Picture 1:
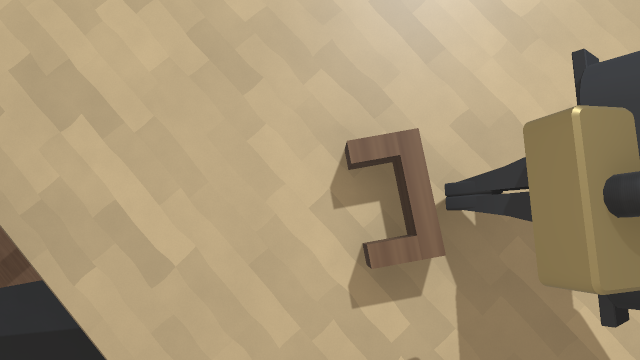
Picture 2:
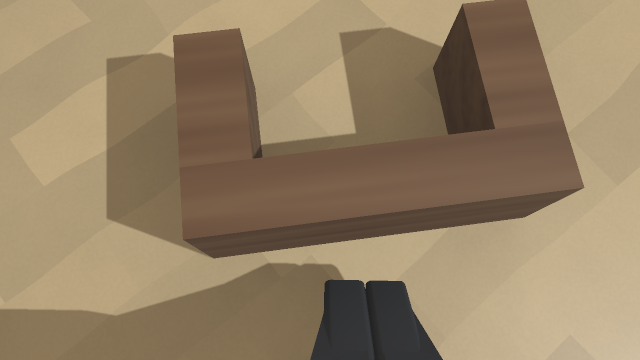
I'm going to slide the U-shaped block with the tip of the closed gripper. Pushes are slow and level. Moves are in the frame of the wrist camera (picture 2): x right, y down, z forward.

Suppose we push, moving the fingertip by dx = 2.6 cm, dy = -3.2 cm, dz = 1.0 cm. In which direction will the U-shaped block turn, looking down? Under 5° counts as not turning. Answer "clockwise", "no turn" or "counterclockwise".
counterclockwise

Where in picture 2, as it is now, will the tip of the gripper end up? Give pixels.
(469, 156)

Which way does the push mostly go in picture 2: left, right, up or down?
up
